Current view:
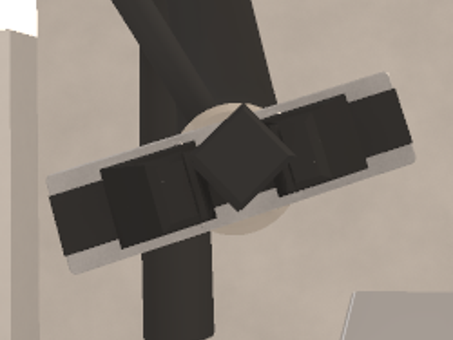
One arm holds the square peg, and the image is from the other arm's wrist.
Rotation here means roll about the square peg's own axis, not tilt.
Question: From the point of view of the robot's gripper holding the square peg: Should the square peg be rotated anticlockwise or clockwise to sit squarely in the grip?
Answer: anticlockwise

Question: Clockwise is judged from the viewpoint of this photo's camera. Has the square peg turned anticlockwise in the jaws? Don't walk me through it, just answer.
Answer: yes
